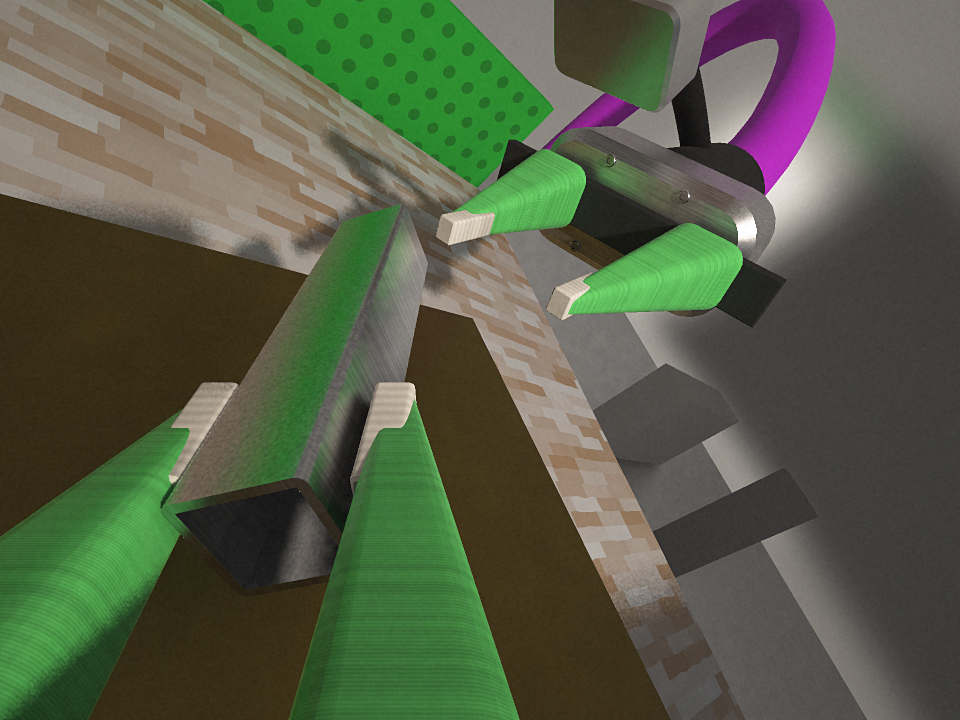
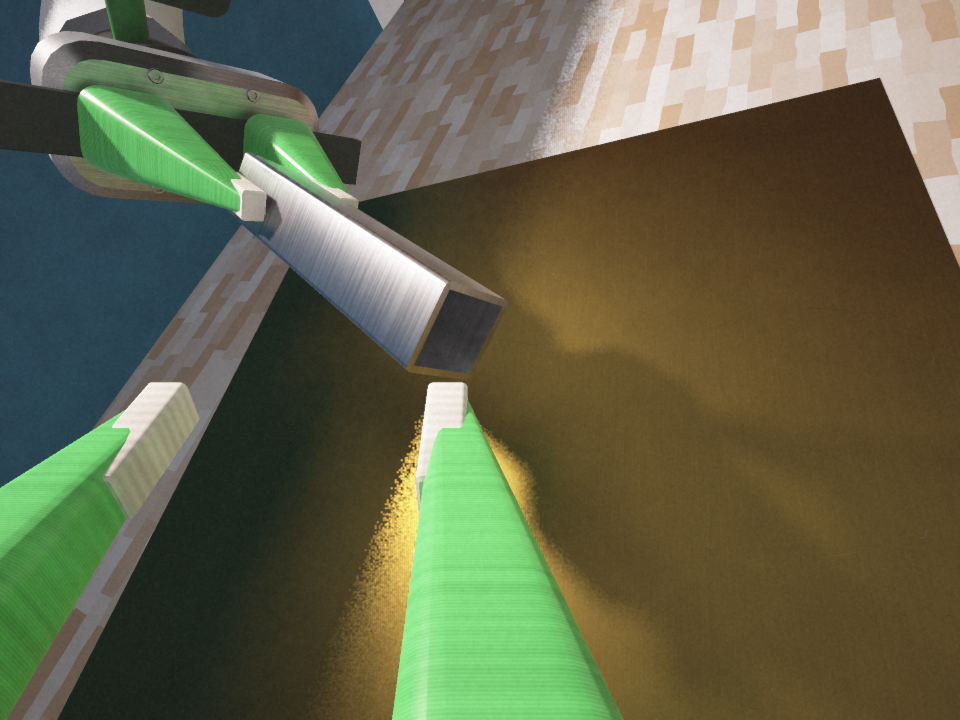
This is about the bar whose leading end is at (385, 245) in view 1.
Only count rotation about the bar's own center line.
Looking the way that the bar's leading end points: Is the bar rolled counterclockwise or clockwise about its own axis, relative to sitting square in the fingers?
counterclockwise
